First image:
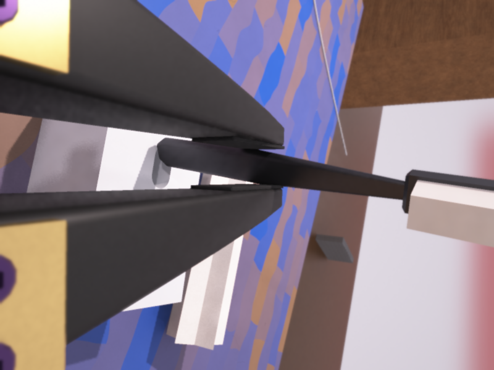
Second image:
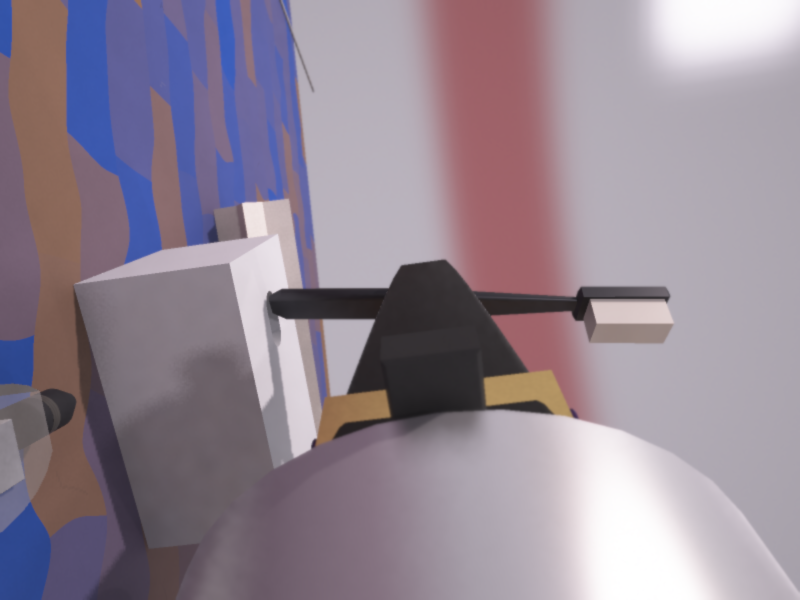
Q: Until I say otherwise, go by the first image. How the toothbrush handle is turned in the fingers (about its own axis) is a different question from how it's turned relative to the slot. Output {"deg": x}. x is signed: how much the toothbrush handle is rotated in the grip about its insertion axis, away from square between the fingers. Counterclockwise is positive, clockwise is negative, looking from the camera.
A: {"deg": 23}
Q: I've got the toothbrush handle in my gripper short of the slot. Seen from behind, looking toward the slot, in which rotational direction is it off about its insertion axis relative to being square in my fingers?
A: Counter-clockwise
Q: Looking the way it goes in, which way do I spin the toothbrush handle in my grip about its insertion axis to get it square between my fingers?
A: Clockwise
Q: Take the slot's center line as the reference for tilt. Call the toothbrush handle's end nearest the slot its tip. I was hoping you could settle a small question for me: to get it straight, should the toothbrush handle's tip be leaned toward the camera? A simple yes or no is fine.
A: Yes
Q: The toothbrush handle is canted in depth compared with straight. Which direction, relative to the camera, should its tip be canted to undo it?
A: Toward the camera
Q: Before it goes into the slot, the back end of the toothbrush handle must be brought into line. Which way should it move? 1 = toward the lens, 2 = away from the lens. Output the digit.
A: 2
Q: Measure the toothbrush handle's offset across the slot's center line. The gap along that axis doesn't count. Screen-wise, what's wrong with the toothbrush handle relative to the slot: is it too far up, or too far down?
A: It's too far up on the screen.
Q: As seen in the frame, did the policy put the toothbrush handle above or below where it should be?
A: Above
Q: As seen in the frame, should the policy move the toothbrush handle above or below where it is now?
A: Below
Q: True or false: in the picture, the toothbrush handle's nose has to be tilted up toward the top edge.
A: False
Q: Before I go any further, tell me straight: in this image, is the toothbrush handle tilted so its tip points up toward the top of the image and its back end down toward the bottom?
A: Yes
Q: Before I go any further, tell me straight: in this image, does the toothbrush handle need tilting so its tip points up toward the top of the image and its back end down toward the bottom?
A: No
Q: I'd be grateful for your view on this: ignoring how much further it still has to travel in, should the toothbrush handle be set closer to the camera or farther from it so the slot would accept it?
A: farther
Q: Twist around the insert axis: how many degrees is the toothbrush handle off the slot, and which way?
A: 34°, counterclockwise
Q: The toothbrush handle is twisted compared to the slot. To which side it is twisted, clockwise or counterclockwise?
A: Counterclockwise
